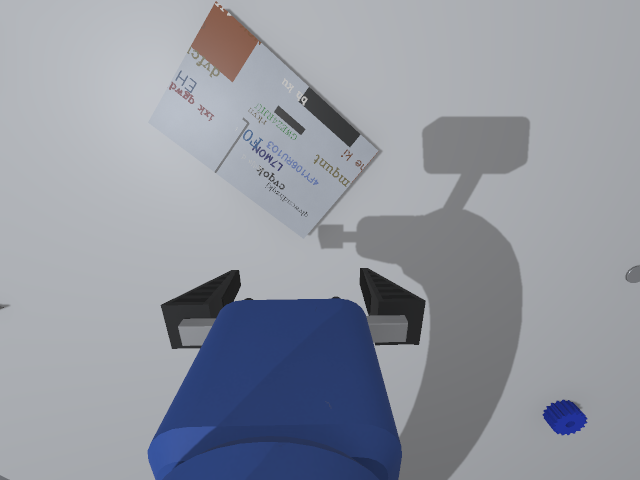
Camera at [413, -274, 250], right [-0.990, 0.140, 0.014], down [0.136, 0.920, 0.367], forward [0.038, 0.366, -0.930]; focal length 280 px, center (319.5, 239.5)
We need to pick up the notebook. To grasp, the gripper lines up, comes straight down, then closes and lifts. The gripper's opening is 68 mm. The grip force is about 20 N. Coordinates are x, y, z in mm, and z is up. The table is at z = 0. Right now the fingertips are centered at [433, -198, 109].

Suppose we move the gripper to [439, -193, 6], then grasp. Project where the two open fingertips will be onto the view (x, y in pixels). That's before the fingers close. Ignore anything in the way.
[263, 227] and [337, 226]

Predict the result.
It slips out as the fingers close.

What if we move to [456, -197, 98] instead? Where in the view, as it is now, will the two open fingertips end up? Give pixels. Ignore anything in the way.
[208, 275] and [320, 273]

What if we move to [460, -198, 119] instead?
[188, 293] and [314, 291]
